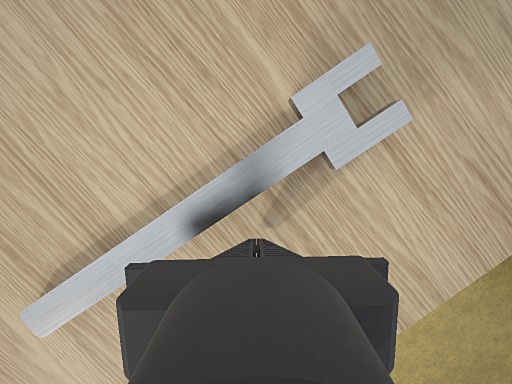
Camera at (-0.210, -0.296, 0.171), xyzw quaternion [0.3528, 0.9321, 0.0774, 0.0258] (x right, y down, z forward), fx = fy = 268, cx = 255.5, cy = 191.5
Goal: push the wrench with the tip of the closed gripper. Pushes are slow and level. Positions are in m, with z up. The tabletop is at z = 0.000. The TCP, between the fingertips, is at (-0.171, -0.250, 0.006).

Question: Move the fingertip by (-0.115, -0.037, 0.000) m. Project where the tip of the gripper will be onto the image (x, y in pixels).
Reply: (362, 72)

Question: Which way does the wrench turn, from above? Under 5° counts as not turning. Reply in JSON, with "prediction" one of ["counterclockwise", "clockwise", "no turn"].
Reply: {"prediction": "counterclockwise"}
